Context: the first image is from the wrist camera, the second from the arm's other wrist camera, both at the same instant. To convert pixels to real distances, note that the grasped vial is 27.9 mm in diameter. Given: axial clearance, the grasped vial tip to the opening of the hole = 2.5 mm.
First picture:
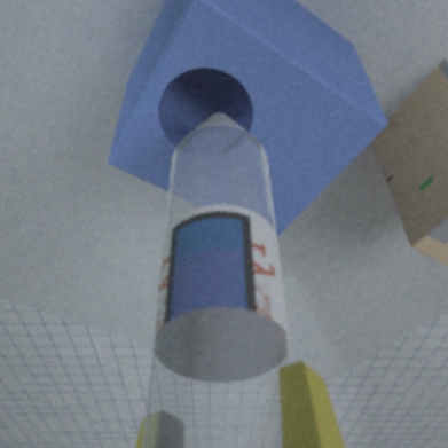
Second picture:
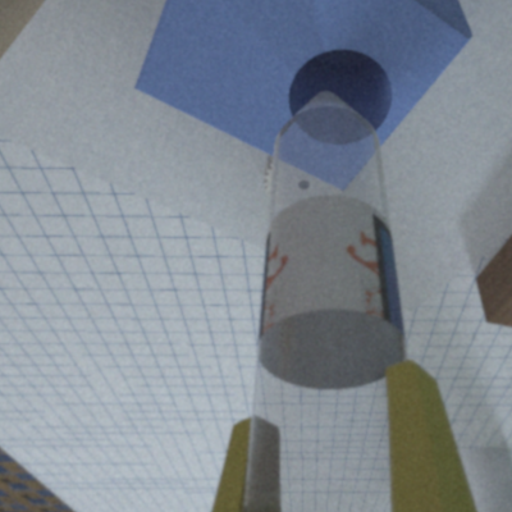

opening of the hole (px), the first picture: (205, 116)
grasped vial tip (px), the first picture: (219, 123)
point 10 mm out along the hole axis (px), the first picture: (205, 133)
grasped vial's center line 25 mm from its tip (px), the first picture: (219, 169)
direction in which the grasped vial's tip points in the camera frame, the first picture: [-0.01, -0.78, 0.63]
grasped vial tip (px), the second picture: (325, 102)
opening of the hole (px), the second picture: (340, 100)
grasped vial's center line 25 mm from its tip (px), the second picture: (327, 154)
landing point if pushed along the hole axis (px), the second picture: (325, 97)
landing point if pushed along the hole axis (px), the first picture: (219, 118)
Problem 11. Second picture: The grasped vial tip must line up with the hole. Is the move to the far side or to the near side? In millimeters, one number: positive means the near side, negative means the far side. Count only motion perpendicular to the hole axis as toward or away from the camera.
-1.3
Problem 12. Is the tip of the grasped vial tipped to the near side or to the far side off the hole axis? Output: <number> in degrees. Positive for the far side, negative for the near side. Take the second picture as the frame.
0
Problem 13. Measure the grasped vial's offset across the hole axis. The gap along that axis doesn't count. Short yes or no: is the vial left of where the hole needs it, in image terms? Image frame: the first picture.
No
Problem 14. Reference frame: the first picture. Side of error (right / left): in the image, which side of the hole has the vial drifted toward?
Right
